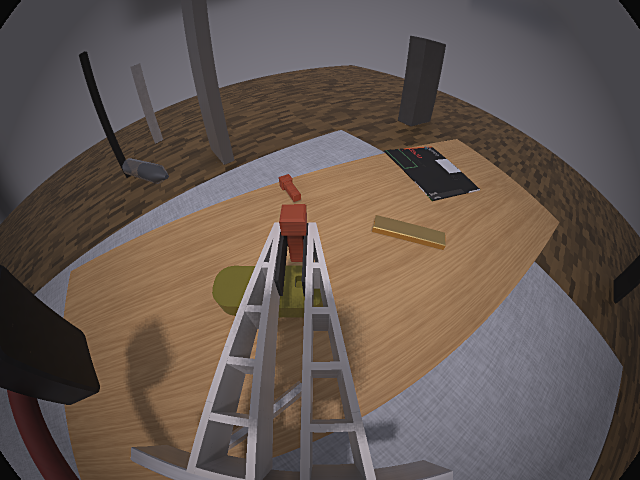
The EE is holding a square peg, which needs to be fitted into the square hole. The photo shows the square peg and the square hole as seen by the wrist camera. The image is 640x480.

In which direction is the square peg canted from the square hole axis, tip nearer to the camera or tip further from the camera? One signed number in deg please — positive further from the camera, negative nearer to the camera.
0
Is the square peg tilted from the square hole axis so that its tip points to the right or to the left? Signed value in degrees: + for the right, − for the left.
0
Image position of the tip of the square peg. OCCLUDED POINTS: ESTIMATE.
(298, 256)
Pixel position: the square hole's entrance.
(302, 281)
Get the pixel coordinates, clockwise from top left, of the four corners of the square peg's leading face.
(292, 251), (305, 251), (304, 261), (291, 261)
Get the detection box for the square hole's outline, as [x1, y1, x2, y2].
[294, 275, 308, 287]
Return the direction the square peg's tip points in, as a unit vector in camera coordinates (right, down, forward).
[0.00, 0.64, 0.77]
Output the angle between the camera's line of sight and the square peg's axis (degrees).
36 deg
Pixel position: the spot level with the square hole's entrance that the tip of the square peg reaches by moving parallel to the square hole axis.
(301, 280)
